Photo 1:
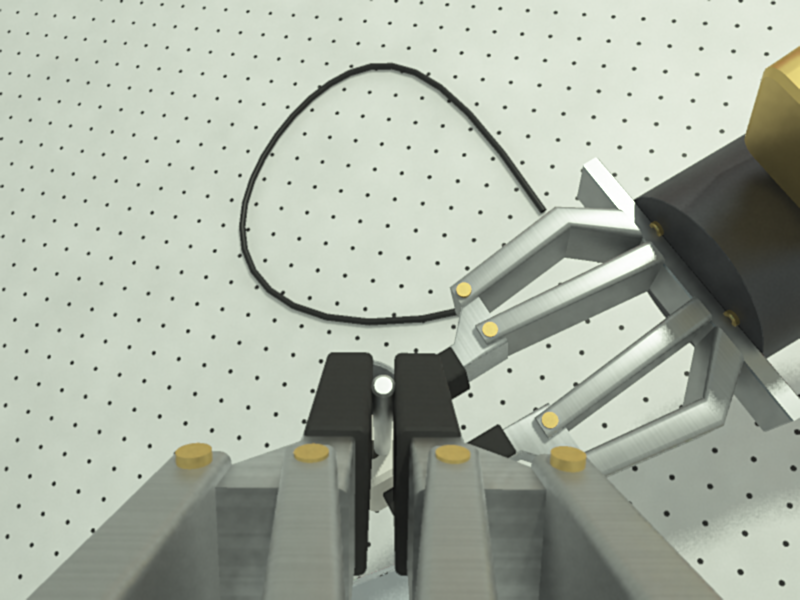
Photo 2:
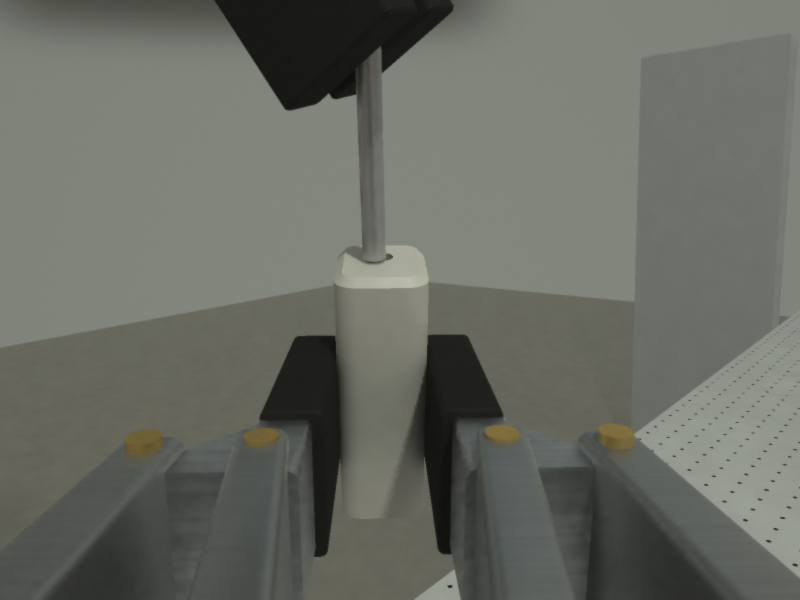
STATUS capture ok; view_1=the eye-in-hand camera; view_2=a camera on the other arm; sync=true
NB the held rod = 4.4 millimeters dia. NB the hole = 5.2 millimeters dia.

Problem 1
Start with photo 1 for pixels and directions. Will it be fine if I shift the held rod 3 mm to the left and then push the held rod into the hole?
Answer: Not yet. Tilt the held rod's rear end 3.1° to the left, pivoting on its tip. Then make that move, and slide it straight in.
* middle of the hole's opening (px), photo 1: [371, 449]
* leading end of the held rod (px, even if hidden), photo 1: [382, 447]
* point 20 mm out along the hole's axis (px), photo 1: [365, 432]
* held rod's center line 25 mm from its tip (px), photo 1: [382, 424]
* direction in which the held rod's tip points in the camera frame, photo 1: [-0.03, 0.42, 0.91]
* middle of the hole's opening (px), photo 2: [379, 256]
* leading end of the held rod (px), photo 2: [374, 260]
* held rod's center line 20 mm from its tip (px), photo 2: [371, 154]
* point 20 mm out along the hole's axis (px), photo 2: [379, 152]
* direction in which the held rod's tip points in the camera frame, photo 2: [0.01, 0.90, 0.43]
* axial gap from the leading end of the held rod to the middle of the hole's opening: 0 mm
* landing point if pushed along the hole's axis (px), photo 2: [374, 261]
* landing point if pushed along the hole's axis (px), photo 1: [382, 447]
